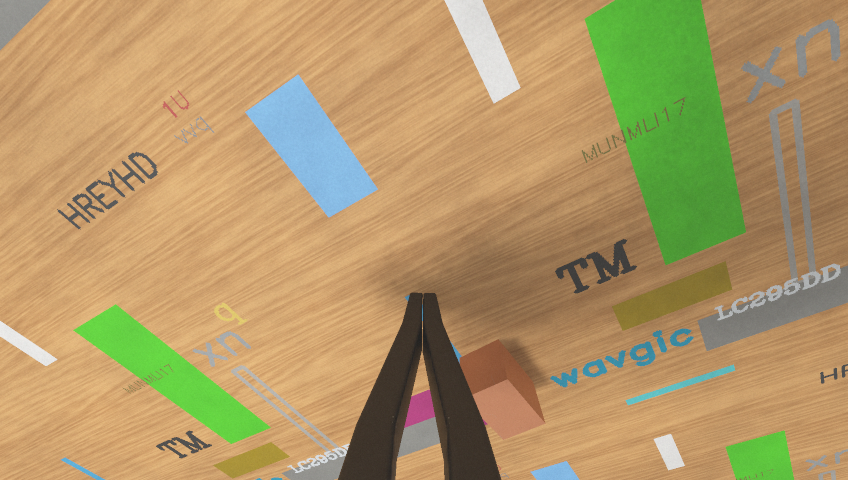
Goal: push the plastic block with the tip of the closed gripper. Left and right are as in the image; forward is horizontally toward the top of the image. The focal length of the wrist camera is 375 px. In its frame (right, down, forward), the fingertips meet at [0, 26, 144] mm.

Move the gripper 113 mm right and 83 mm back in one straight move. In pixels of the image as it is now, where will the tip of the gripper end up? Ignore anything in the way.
[654, 441]

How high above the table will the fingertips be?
8 mm

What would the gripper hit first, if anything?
The plastic block
